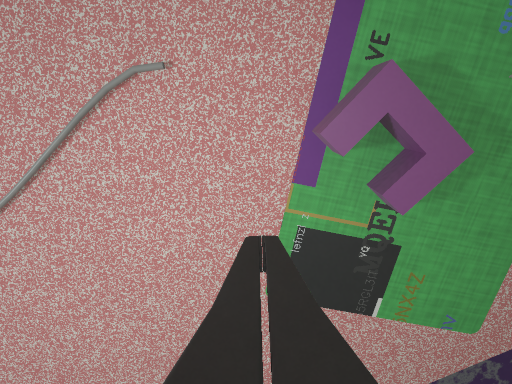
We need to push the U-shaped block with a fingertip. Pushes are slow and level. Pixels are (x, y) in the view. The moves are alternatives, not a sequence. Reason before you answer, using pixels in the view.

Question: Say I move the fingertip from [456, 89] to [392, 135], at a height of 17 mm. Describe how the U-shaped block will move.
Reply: Center of mass: [393, 135]
Looking along the push, its line passes 1 mm right of the center of mass.
That leaves almost no lever to turn it.
Answer: It slides along with almost no turn.

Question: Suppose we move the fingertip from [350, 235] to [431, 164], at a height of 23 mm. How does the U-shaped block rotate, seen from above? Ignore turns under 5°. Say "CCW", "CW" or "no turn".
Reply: Center of mass: [393, 135]
Looking along the push, its line passes 32 mm right of the center of mass.
Pushing on the right turns it counterclockwise.
Answer: CCW

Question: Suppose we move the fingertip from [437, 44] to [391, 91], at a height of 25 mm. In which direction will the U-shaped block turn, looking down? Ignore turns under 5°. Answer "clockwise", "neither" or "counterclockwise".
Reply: Center of mass: [393, 135]
Looking along the push, its line passes 26 mm right of the center of mass.
Pushing on the right turns it counterclockwise.
Answer: counterclockwise
